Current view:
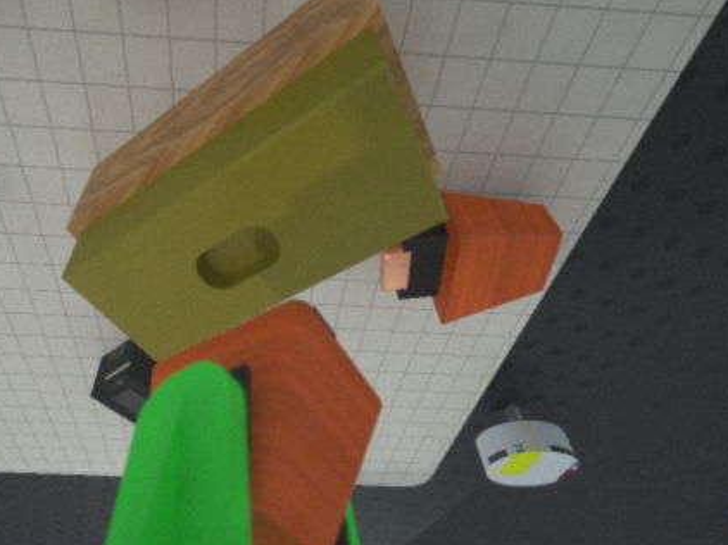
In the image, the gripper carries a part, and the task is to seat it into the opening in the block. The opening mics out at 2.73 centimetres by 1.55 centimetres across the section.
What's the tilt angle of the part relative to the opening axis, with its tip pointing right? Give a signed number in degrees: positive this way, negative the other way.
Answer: 9

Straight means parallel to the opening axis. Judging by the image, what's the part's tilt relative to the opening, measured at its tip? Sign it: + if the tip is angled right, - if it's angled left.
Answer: 9°

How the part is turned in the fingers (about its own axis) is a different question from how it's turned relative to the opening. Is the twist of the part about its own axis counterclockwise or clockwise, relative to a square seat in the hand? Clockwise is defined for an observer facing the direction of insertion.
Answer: Counterclockwise

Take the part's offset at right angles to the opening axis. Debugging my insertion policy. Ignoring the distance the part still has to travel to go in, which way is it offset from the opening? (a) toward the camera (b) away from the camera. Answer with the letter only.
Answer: b

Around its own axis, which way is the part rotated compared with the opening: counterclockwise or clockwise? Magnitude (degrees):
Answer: Counterclockwise, 3 deg

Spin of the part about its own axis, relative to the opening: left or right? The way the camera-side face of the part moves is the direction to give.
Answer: Left

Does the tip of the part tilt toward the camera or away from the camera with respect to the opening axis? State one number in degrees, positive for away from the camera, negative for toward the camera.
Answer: 1

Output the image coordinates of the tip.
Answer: [278, 325]

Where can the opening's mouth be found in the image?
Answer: [237, 259]

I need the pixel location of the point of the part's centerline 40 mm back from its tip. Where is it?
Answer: [254, 442]

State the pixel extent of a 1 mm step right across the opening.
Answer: 3.3

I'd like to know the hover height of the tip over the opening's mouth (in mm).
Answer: 28 mm

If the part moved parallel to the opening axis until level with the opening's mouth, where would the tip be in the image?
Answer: [276, 264]

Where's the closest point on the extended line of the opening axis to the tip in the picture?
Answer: [234, 320]
